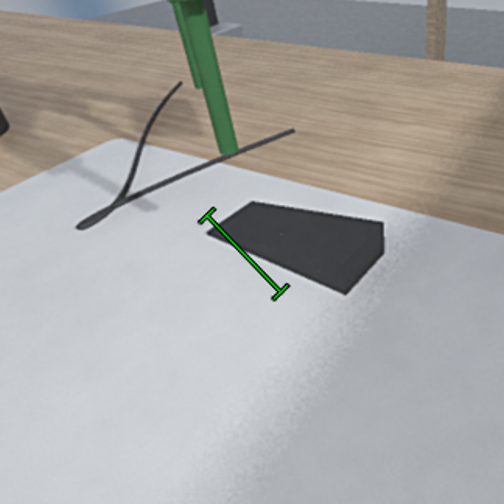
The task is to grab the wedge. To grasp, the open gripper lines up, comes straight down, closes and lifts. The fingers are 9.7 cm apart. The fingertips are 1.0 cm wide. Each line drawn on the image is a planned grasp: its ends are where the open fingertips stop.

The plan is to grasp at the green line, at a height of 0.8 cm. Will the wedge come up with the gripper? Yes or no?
No
